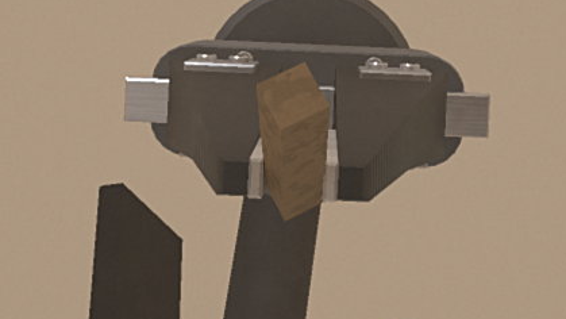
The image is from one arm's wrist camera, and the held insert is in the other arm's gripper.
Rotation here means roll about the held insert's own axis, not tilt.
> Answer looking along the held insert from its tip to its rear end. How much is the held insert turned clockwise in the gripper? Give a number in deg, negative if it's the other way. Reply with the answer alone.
-30
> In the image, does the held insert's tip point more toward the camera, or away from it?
Toward
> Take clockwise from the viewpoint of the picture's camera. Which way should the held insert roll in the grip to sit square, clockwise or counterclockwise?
Clockwise
